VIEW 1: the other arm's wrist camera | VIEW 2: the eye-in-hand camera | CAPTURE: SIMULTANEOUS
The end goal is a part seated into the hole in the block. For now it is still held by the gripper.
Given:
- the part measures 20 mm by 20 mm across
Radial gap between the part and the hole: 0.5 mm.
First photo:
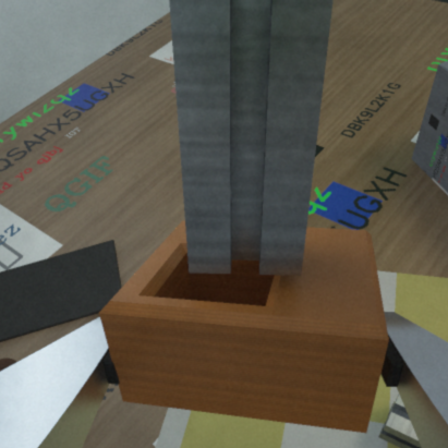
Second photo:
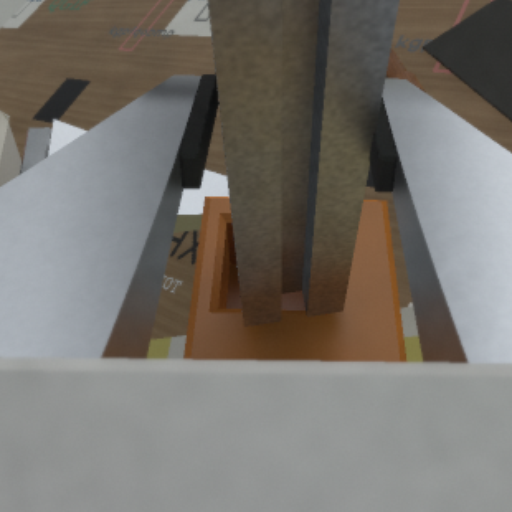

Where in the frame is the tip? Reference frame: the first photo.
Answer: (245, 250)

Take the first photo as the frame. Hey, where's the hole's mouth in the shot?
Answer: (220, 270)

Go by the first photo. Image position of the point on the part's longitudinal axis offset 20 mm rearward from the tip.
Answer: (248, 139)

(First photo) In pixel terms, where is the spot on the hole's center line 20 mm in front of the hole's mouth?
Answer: (213, 161)

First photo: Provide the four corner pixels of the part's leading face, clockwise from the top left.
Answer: (200, 229), (292, 231), (301, 275), (188, 272)

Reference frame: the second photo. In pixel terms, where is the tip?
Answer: (286, 273)

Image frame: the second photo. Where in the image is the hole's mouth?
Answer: (270, 260)

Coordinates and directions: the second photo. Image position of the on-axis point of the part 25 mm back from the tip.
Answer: (287, 208)

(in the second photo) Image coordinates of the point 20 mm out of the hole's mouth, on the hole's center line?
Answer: (270, 207)

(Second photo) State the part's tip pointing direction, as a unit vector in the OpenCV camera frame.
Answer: [-0.02, 0.68, 0.74]

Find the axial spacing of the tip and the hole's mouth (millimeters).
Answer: 3.0

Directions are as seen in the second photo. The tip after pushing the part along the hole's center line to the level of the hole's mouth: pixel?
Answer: (285, 280)

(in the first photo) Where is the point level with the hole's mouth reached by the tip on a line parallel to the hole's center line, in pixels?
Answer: (246, 264)

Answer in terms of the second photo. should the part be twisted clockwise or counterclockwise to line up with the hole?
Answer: clockwise

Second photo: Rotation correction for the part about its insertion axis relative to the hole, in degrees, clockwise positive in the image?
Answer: +10

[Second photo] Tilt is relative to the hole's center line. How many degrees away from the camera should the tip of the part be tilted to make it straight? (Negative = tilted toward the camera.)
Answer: -2°

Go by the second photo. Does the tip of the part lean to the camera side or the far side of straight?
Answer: It leans to the far side, by 2°.

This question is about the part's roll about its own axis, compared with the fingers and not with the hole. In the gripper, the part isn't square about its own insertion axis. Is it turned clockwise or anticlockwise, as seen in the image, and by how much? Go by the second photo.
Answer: anticlockwise, 10°

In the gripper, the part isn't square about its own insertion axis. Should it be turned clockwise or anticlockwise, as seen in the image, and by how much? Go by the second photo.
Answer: clockwise, 10°

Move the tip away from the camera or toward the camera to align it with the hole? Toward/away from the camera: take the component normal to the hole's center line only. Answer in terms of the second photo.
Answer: away

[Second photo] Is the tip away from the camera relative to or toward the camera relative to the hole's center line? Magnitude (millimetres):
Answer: 4.5 mm toward

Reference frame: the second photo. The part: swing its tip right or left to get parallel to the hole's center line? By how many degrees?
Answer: 1° left

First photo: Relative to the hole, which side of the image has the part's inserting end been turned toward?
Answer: Left

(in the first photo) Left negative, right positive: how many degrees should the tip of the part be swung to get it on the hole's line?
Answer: 2°

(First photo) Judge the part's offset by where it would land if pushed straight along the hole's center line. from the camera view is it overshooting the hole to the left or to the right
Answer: to the right
